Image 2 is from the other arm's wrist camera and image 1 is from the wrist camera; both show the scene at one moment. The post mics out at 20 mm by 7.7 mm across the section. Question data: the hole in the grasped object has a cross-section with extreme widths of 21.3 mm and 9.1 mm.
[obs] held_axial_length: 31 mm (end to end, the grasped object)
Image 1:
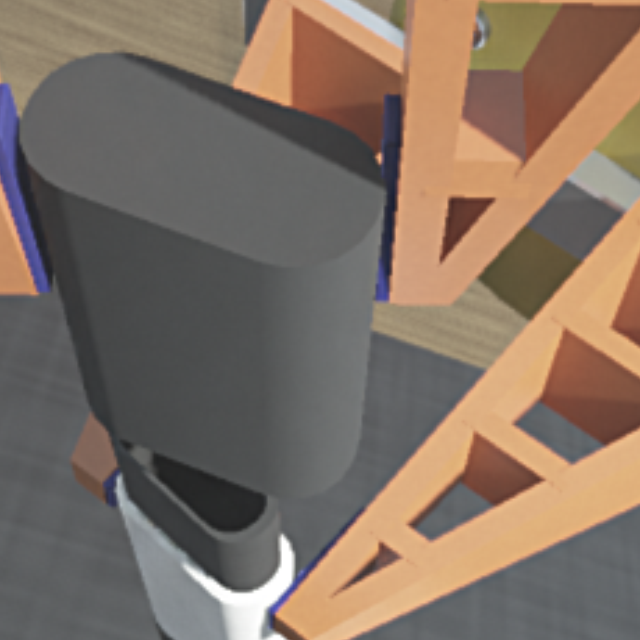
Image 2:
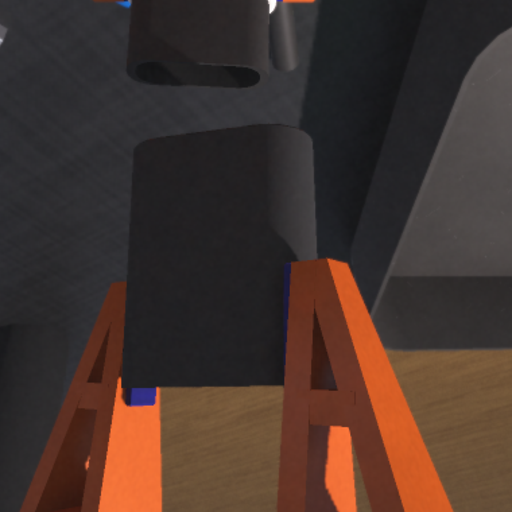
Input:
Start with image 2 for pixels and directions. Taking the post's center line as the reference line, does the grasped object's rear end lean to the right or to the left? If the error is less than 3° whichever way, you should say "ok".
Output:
ok
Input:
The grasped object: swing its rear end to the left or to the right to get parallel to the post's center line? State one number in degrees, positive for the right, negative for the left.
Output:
-1
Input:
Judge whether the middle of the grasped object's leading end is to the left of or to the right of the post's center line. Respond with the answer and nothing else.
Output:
Right
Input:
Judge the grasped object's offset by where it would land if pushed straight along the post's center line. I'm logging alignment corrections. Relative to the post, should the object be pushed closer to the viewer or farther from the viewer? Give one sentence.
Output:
It should be pushed farther from the viewer.
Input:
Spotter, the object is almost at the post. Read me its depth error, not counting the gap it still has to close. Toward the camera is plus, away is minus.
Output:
+1.8 mm
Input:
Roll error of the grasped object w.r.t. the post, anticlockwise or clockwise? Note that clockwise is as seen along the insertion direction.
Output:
Anticlockwise
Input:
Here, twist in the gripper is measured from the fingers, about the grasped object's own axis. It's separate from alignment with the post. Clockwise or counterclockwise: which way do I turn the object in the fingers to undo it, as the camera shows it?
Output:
counterclockwise
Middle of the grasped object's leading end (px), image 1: (222,412)
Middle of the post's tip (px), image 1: (191,464)
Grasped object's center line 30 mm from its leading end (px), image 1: (202,162)
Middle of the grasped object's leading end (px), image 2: (222,146)
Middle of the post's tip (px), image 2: (198,75)
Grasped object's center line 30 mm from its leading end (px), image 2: (220,381)
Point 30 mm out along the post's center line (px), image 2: (189,288)
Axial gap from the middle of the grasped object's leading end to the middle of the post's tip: 11.2 mm
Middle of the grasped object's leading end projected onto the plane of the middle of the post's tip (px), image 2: (224,71)
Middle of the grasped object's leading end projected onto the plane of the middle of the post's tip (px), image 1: (231,475)
